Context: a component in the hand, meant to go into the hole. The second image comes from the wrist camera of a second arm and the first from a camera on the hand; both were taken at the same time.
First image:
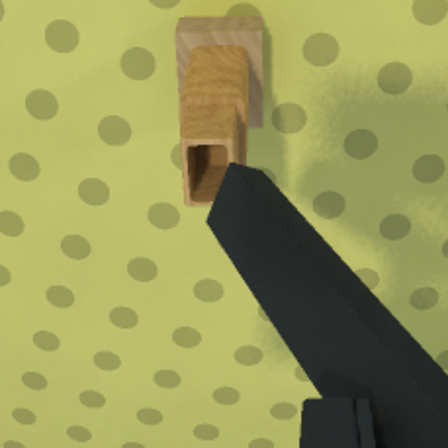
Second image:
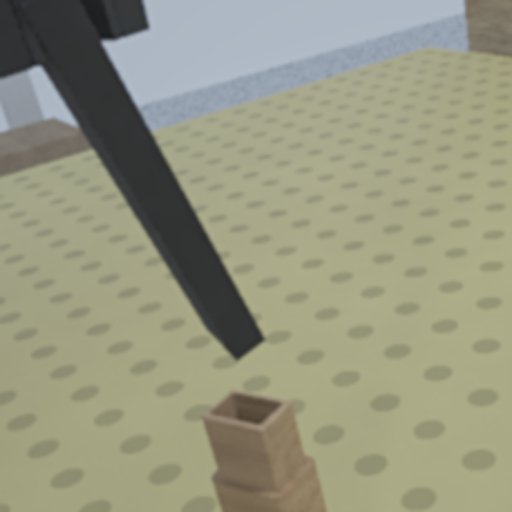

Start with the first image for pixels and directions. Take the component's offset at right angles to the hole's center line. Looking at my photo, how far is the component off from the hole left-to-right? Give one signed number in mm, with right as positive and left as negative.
+6 mm

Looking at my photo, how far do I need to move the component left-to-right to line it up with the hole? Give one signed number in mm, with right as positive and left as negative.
-6 mm

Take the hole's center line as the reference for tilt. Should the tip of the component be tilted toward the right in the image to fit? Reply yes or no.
yes

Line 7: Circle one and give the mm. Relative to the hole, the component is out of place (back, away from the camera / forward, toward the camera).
Forward, toward the camera, 11 mm

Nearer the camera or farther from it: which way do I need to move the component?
Farther from it.

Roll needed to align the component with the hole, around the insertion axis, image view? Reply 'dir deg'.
ccw 25.6

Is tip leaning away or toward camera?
away

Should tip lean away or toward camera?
toward
